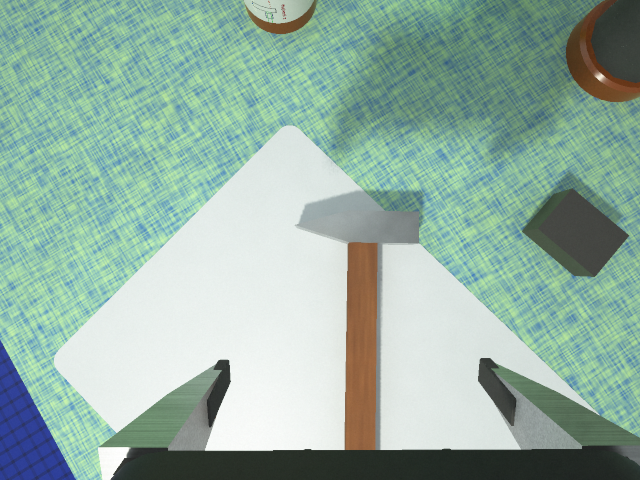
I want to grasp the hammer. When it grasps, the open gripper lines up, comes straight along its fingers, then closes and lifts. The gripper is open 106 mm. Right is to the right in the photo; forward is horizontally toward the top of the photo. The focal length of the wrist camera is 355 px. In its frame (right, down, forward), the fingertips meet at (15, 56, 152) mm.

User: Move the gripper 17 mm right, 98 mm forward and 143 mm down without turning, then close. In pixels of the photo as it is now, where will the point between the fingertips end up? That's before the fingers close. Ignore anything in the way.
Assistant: (358, 201)

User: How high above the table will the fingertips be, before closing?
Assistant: 20 mm

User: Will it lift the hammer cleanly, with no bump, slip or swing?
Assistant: No.

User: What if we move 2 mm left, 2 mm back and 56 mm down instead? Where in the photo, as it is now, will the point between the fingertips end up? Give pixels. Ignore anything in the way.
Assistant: (342, 344)

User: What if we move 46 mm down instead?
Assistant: (346, 345)
